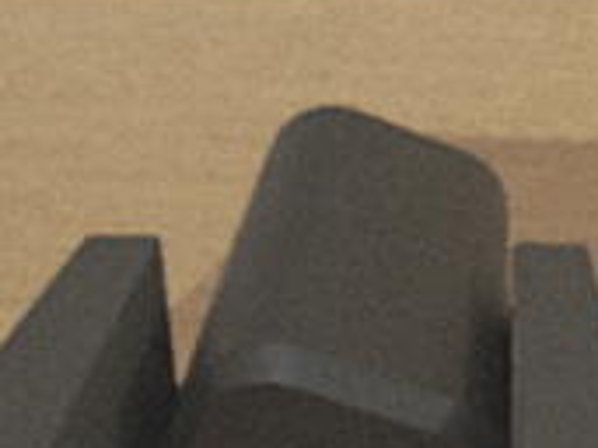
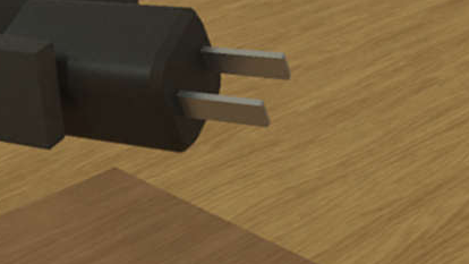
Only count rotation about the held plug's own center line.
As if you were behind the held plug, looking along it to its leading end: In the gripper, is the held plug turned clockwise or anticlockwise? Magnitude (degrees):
Clockwise, 22.6 degrees
